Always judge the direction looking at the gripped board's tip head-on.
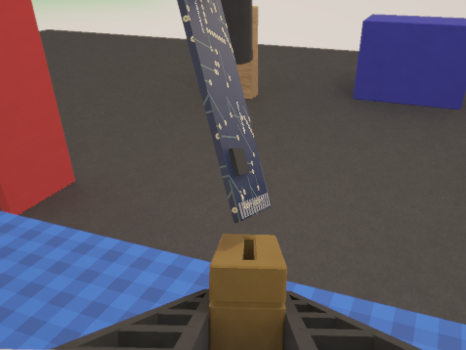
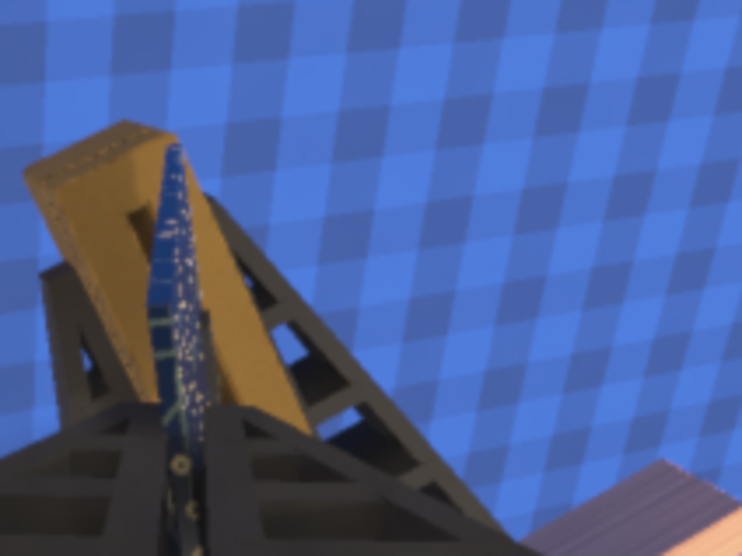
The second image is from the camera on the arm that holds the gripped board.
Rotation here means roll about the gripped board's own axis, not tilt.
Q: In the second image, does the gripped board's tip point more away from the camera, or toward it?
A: Away
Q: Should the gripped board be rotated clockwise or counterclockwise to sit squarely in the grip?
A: Counterclockwise
